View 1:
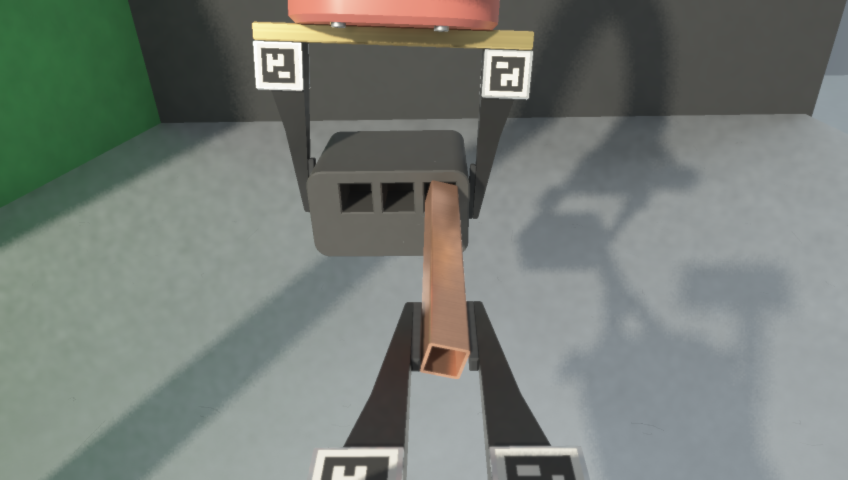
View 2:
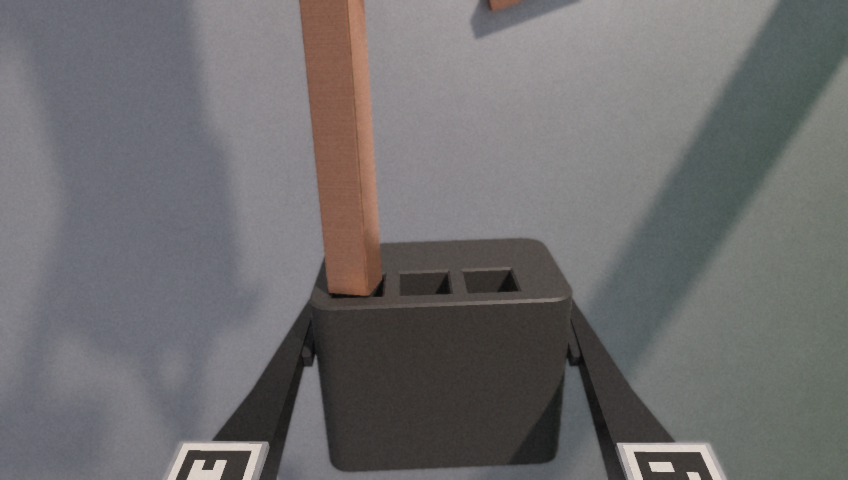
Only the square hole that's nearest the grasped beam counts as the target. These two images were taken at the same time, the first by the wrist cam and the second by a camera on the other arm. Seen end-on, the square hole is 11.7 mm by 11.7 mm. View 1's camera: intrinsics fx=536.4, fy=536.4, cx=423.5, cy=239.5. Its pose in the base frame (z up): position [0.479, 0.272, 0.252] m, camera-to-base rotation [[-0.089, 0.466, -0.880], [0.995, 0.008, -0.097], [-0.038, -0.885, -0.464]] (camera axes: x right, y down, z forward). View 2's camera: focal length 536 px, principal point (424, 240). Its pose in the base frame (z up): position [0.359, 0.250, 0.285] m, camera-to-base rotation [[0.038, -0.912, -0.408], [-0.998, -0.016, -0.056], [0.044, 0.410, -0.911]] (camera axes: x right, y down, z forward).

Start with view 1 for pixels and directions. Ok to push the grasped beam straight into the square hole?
No. Swing the grasped beam's back end 4° toward the camera, pivoting on its tip. Twist it 16° counterclockwise, as seen from its back end. Shift the grasped beam 1 mm away from the camera. Then guide it straight in.
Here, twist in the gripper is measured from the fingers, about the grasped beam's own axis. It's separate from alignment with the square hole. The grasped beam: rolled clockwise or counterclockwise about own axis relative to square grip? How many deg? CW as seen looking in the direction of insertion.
clockwise, 16°
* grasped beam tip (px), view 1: (441, 194)
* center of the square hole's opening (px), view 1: (440, 197)
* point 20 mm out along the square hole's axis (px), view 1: (440, 222)
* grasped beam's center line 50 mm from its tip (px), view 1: (442, 277)
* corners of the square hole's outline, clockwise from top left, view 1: (423, 183), (456, 182), (455, 211), (424, 212)
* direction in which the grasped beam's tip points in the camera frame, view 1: [0.02, -0.55, 0.84]
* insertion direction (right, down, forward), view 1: [0.02, -0.49, 0.87]
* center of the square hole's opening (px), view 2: (358, 284)
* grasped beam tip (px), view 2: (355, 285)
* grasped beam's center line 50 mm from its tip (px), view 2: (337, 58)
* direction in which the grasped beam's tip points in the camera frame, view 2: [0.03, 0.95, 0.32]
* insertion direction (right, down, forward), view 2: [0.03, 0.92, 0.39]
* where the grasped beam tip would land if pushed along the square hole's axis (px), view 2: (355, 287)
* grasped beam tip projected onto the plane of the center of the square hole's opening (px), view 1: (441, 194)
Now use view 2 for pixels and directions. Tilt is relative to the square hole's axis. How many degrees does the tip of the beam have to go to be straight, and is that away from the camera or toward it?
4°, away from the camera
